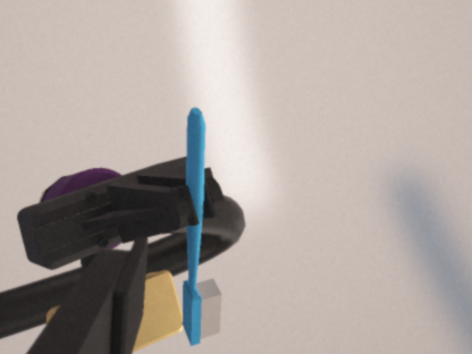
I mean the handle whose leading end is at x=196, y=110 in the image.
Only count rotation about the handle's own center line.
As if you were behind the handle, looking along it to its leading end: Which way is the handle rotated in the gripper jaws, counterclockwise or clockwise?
counterclockwise
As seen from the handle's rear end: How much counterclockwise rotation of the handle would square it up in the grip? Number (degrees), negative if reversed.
-13
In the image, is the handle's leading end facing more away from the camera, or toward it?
toward
